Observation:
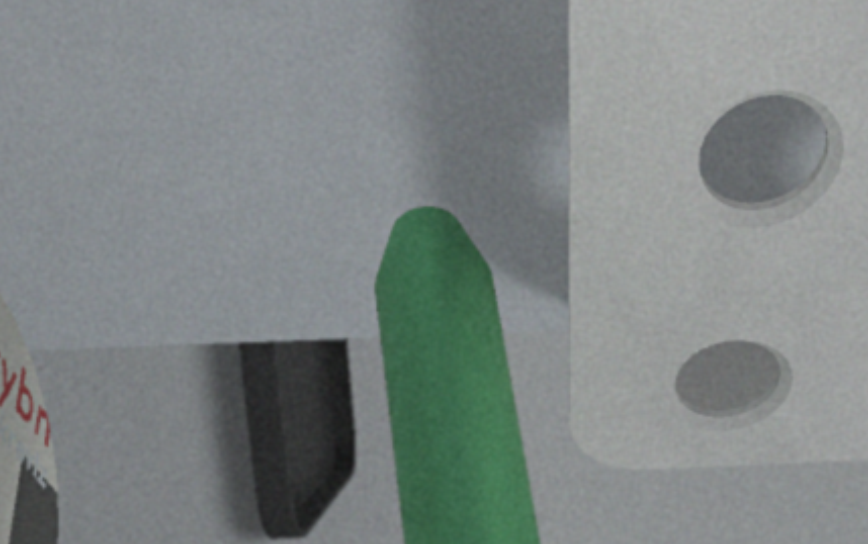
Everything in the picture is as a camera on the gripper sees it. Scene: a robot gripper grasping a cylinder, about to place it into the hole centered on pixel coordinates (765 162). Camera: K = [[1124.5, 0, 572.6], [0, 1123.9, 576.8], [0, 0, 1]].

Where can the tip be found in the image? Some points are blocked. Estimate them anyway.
[426, 232]
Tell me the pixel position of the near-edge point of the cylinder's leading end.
[419, 207]
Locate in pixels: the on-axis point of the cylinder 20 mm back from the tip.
[445, 361]
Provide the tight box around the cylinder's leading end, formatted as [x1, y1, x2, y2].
[390, 206, 461, 258]
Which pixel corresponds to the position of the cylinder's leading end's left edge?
[392, 239]
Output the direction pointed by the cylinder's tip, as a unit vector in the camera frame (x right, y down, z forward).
[-0.17, -0.88, 0.45]
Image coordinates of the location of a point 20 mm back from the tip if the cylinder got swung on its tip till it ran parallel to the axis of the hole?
[423, 345]
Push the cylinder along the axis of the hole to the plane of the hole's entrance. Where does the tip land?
[426, 219]
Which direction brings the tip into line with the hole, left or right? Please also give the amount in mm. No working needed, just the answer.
Right, 41.9 mm
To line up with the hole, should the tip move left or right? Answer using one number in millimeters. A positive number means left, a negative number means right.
-41.9
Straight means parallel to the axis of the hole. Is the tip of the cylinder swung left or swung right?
It's swung left.
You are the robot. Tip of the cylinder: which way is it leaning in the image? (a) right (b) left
b
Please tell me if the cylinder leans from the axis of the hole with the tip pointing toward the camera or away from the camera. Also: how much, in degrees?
Toward, 9 deg
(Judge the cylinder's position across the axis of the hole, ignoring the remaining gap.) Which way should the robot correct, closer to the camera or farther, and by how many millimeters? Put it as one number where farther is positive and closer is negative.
-1.7 mm
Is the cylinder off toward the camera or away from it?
away
